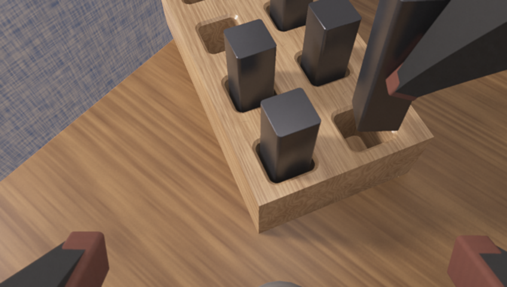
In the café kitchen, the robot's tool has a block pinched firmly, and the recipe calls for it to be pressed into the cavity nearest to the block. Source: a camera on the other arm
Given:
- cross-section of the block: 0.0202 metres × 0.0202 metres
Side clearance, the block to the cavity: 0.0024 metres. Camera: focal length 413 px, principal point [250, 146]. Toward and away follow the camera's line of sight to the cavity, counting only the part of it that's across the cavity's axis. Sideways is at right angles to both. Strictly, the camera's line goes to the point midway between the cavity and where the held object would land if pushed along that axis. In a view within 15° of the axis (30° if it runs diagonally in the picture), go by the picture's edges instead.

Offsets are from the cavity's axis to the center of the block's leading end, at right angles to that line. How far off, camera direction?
3 mm too close to the camera.

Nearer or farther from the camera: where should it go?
farther

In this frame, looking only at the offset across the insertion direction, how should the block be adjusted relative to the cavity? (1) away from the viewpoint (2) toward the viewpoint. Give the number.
1

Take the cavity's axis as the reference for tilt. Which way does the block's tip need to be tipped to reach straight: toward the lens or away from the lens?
Away from the lens, by 2.0°.

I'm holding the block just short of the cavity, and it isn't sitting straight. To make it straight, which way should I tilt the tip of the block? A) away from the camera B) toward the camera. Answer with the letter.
A

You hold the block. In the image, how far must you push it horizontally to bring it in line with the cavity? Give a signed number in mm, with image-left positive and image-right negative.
+3 mm

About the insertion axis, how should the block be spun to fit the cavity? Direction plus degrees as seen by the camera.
CCW 22.2°

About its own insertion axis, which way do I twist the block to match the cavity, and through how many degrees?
Counterclockwise, through 22.2 degrees.

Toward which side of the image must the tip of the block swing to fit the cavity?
Left

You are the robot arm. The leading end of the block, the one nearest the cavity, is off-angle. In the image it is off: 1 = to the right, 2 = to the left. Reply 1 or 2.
1

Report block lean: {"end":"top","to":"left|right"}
{"end":"top","to":"left"}
